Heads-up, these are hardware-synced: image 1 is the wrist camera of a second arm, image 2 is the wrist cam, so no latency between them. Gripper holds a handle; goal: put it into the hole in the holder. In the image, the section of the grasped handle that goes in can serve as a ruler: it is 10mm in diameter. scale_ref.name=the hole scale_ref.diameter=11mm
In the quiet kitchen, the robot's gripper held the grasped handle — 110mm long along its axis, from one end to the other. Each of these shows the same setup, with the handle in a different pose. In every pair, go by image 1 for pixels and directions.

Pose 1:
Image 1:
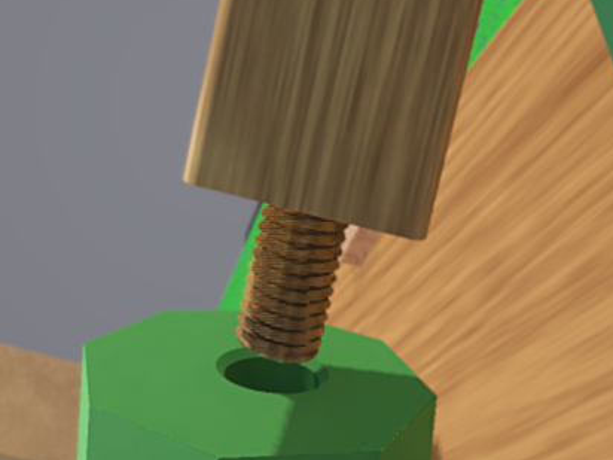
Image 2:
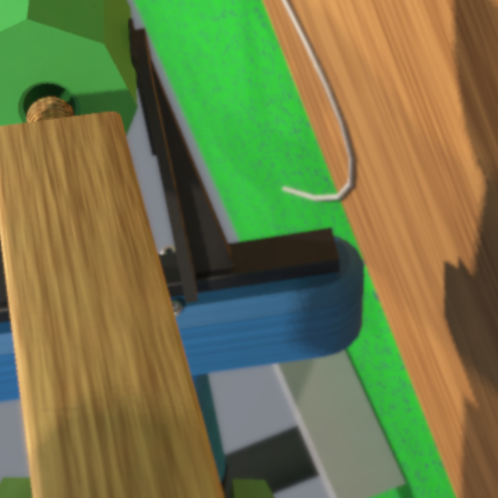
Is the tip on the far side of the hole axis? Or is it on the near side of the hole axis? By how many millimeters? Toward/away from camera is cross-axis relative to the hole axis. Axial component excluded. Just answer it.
Far side, 0.1 mm
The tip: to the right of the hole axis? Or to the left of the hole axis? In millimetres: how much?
Right, 0.3 mm
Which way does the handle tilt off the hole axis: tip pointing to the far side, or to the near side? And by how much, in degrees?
Far side, 3.7°
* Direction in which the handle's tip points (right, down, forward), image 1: [-0.19, 0.96, 0.18]

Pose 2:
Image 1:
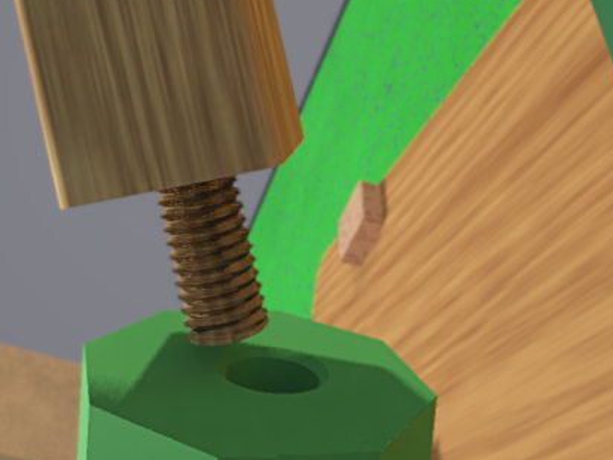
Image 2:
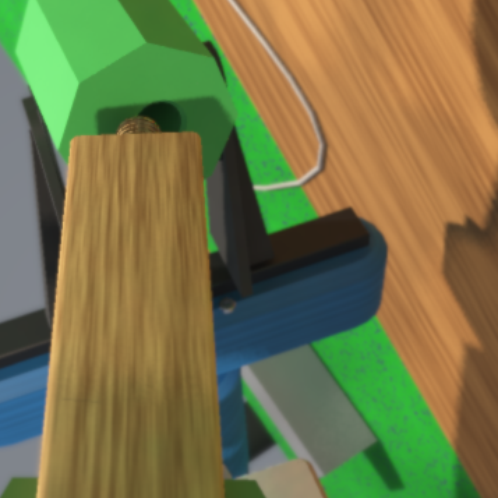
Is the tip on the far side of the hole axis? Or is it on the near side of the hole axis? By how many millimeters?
Far side, 1.8 mm
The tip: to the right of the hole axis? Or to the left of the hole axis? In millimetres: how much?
Left, 5.2 mm
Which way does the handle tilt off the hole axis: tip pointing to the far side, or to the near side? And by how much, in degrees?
Near side, 2.9°
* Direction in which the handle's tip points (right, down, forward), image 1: [0.22, 0.98, 0.04]
